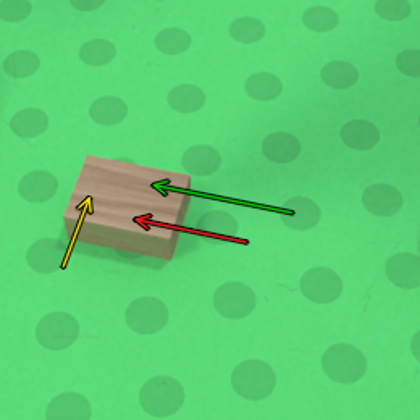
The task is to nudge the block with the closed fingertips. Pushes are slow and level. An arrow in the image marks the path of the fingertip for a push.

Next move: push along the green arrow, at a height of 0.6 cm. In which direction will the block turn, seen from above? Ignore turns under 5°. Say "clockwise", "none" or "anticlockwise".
anticlockwise
